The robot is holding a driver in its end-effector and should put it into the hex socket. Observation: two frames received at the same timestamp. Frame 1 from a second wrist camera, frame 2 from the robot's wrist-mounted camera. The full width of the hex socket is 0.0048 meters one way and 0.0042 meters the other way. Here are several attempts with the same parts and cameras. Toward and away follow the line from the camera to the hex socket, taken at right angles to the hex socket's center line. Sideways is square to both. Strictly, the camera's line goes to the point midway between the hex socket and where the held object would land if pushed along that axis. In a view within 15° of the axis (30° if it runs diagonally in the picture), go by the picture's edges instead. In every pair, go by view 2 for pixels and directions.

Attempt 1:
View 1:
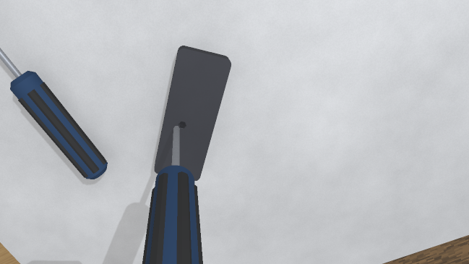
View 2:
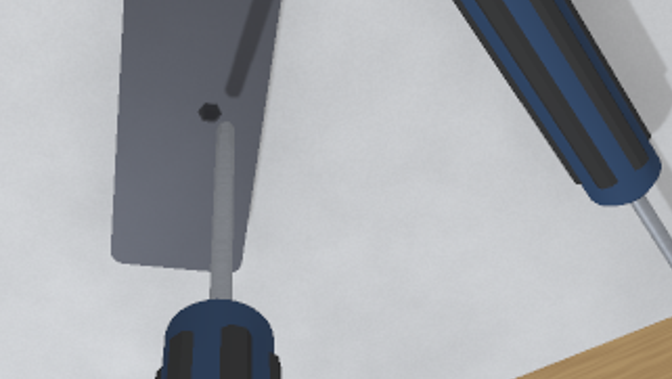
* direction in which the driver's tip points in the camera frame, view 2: [-0.02, -0.59, 0.80]

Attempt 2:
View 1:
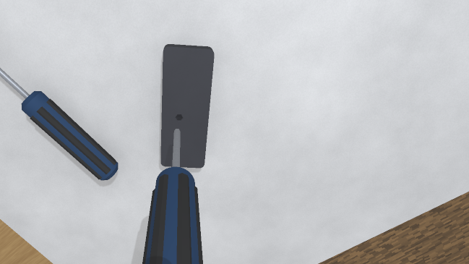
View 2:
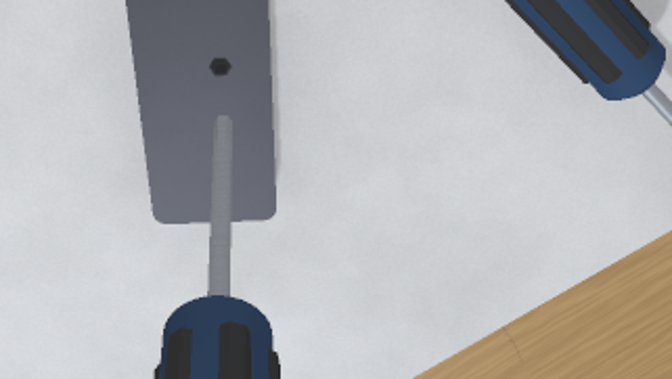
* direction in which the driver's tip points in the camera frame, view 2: [-0.02, -0.61, 0.80]

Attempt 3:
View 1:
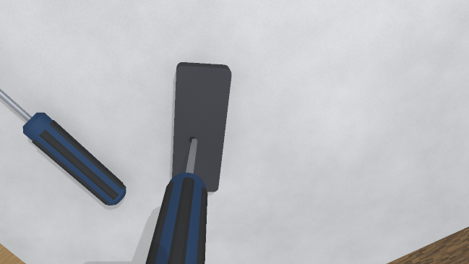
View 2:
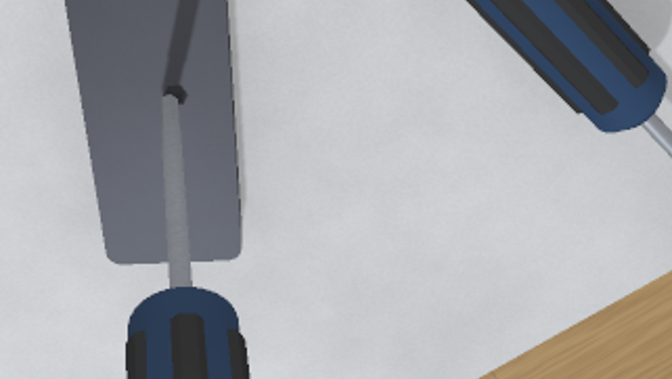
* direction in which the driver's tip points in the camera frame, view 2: [-0.11, -0.64, 0.76]

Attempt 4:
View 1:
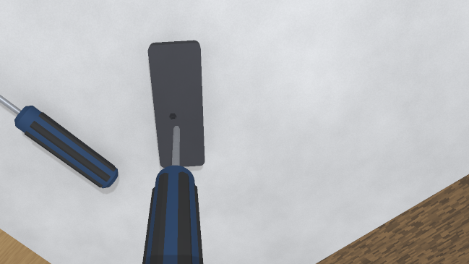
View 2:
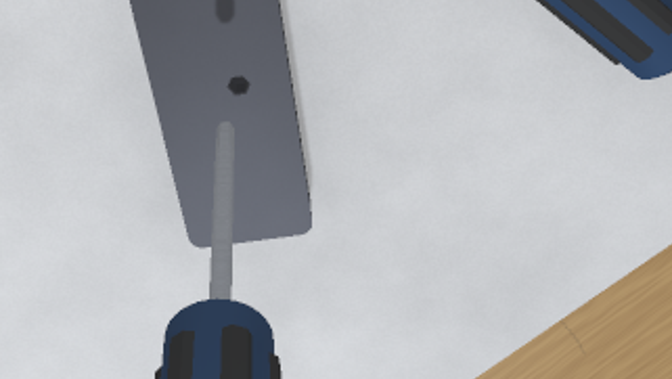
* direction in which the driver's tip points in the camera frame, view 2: [-0.02, -0.59, 0.80]

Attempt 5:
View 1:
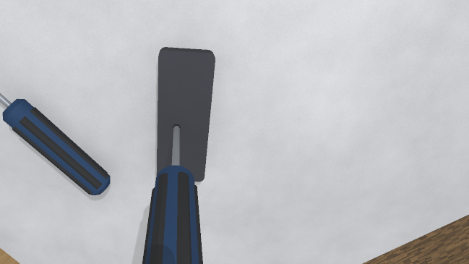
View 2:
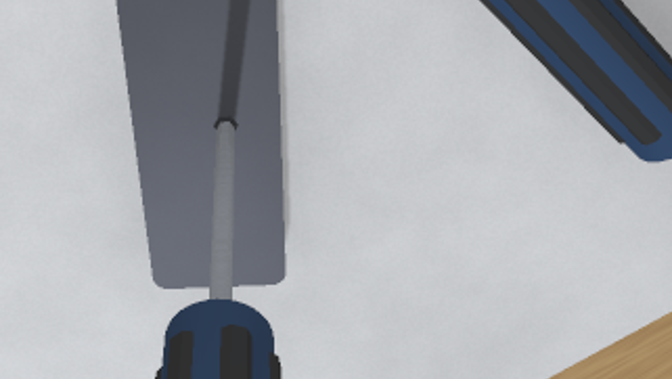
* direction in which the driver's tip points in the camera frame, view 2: [-0.02, -0.59, 0.80]

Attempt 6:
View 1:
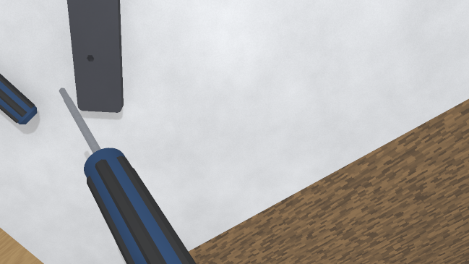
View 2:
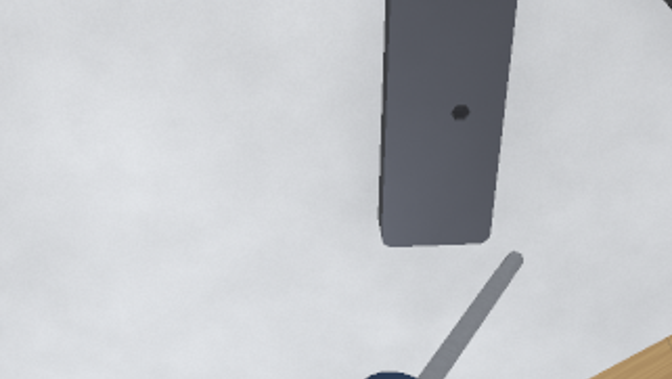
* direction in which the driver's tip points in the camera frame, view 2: [0.47, -0.37, 0.80]
